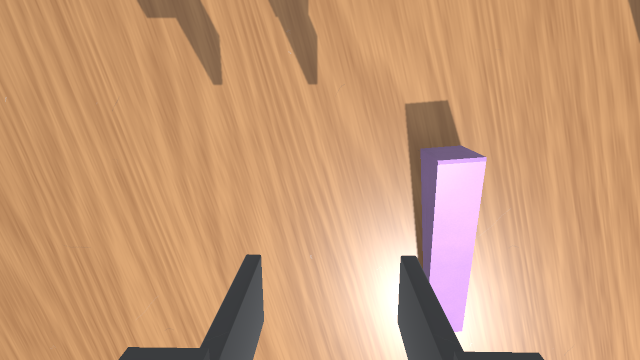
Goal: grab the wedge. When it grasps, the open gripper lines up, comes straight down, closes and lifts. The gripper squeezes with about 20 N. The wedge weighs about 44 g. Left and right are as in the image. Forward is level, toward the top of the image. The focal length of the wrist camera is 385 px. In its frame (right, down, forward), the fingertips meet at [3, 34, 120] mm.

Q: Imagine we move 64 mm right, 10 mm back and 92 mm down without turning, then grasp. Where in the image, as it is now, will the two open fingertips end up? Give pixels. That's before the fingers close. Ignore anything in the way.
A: [410, 220] and [487, 220]

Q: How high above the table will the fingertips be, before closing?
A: 12 mm

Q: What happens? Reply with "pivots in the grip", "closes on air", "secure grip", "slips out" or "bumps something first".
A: secure grip

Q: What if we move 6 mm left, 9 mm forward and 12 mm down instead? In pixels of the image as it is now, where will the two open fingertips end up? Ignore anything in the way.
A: [250, 243] and [374, 244]

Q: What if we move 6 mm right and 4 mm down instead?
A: [284, 282] and [416, 283]

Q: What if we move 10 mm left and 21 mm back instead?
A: [234, 346] and [363, 347]

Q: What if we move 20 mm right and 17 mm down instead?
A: [326, 264] and [446, 264]

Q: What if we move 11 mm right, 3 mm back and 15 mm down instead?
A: [301, 274] and [422, 275]

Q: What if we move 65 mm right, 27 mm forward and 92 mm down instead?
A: [415, 153] and [496, 153]

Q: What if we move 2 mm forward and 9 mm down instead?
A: [267, 269] and [394, 270]
